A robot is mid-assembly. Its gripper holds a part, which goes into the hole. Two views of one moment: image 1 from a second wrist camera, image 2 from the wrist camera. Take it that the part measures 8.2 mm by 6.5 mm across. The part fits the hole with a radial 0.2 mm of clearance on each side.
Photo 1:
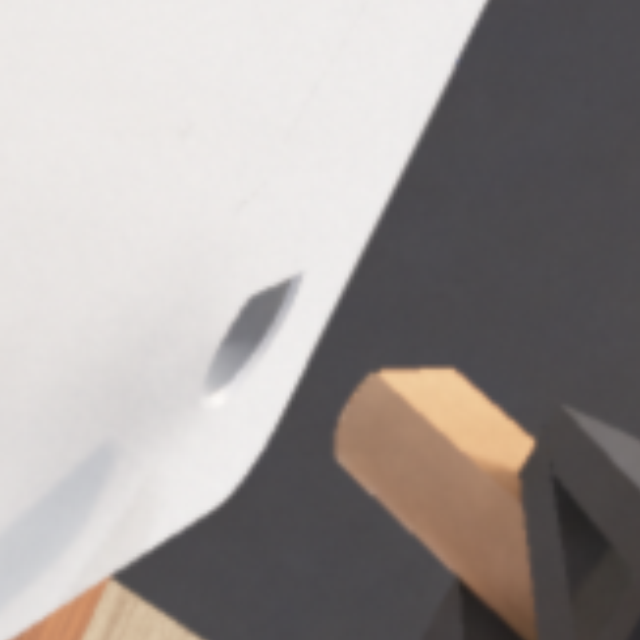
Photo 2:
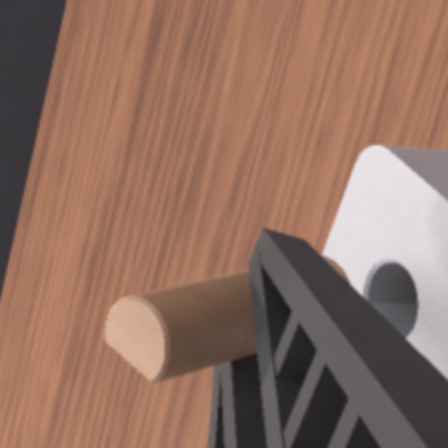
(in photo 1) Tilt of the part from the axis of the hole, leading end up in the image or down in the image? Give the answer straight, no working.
Up
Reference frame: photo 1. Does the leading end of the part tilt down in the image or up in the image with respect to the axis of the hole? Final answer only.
Up
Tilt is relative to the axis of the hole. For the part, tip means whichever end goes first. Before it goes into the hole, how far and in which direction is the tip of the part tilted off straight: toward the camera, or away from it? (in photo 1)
17° away from the camera
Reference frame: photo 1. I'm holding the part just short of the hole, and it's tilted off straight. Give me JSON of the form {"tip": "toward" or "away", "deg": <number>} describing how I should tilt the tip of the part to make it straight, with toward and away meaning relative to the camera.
{"tip": "toward", "deg": 17}
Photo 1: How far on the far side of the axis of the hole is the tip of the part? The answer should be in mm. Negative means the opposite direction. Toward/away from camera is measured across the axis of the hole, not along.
+1.6
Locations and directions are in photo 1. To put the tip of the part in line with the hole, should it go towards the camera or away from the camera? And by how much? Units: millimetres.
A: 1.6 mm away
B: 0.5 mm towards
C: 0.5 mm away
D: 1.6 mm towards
D
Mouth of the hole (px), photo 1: [254, 331]
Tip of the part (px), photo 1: [390, 402]
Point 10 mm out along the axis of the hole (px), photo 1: [412, 430]
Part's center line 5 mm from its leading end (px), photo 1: [454, 461]
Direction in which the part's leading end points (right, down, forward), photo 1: [-0.64, -0.52, 0.56]
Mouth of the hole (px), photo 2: [389, 301]
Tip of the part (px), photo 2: [323, 292]
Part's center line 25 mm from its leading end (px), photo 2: [166, 333]
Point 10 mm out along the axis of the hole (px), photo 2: [315, 302]
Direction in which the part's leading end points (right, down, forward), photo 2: [0.68, -0.01, 0.73]
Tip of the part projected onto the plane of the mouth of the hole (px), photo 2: [381, 292]
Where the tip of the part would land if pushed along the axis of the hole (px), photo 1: [266, 325]
